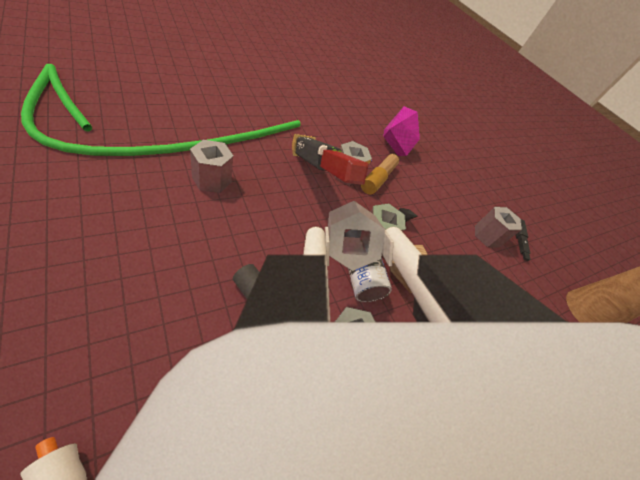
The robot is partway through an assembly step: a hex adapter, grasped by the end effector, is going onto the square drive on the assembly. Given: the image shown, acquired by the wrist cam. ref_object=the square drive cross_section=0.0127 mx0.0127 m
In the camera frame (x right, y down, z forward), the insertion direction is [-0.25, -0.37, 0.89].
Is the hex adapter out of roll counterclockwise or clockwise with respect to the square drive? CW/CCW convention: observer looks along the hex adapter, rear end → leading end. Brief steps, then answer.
Across its leading end, its midline runs from (328, 224) to (373, 228)
Matched to the square drive, that would run from (328, 223) to (373, 230)
So it's rolled about 4° counterclockwise
Answer: counterclockwise
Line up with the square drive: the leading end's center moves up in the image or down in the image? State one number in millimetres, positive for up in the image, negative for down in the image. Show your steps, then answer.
Leading end at (350, 226), square drive at (357, 173)
Gap along the axis ≈ 3.9 mm
Pushed straight on, it lands at (348, 224)
Its miss has a component of 50.7 px down in the image
Scale that way ≈ 1.68 px/mm
Offset = 50.7 / 1.68 = 30.2 mm
Answer: 30.2
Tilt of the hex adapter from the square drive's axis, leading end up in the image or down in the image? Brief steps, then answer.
Leading end at (350, 226)
20 mm back along its center line: (354, 236)
If it were straight, that would be at (363, 239)
The difference has a component of 2.8 px up in the image
At about 1.76 px/mm, that's 2.8 / 1.76 = 1.6 mm
Its rear end leans asin(1.6 / 20) = 5° that way, so its leading end points down in the image
Answer: down
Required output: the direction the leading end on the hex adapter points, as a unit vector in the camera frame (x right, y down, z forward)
[0.00, -0.31, 0.95]
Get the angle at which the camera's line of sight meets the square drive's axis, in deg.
24
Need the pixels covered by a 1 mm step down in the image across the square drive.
1.8
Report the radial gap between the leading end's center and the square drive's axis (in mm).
30.5
